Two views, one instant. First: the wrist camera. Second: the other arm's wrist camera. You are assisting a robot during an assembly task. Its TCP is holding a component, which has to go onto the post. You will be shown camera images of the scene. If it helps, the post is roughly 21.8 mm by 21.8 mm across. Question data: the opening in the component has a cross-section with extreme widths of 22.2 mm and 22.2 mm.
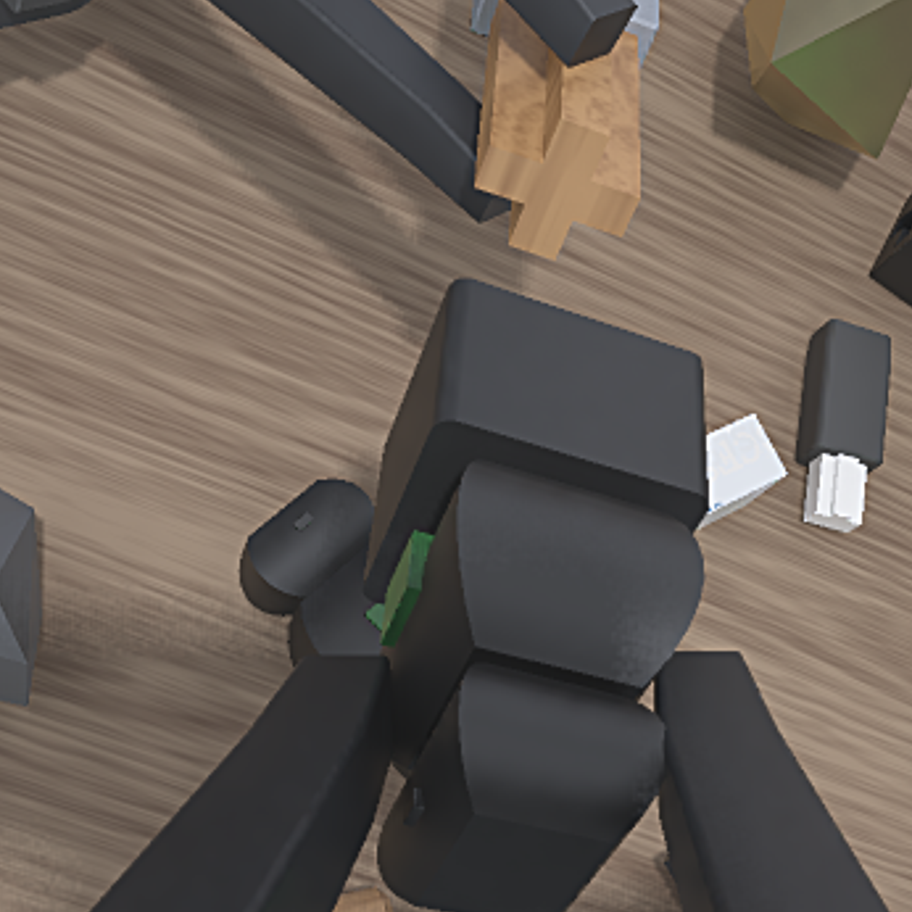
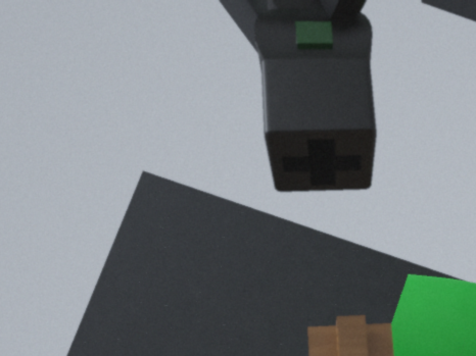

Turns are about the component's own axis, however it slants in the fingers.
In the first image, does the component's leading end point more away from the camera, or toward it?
Away
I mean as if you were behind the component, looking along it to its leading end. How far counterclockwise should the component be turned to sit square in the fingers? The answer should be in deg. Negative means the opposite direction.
23
